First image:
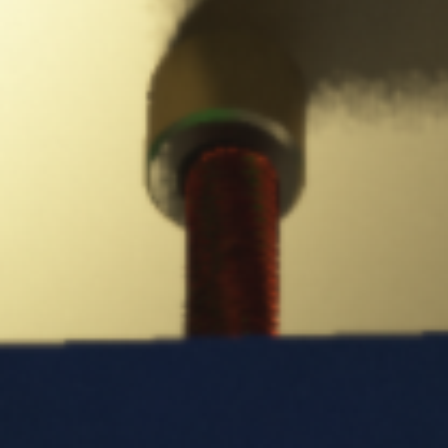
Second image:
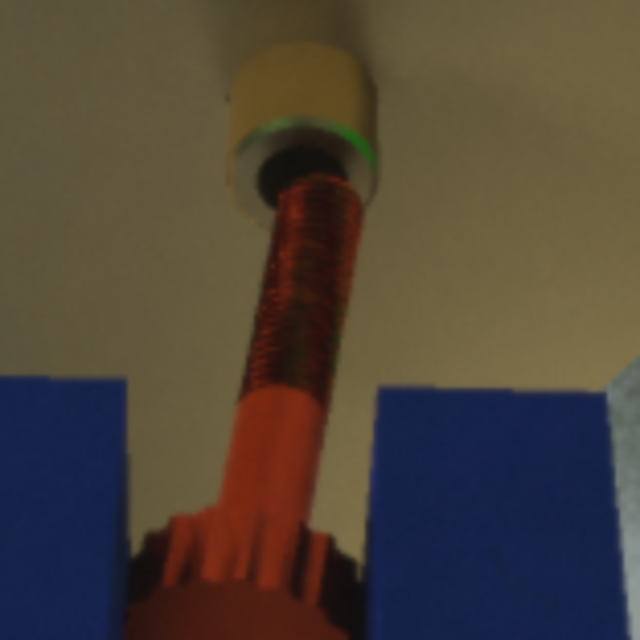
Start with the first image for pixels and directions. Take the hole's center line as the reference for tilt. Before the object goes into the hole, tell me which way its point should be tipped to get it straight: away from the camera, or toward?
Away
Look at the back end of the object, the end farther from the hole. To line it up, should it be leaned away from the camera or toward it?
Toward it
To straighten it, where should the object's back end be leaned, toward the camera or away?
It should be leaned toward the camera.
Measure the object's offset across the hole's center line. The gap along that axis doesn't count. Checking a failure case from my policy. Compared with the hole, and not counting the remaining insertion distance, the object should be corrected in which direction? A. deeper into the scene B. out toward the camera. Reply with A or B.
A
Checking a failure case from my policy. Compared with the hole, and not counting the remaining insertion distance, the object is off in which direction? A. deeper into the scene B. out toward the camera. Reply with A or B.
B
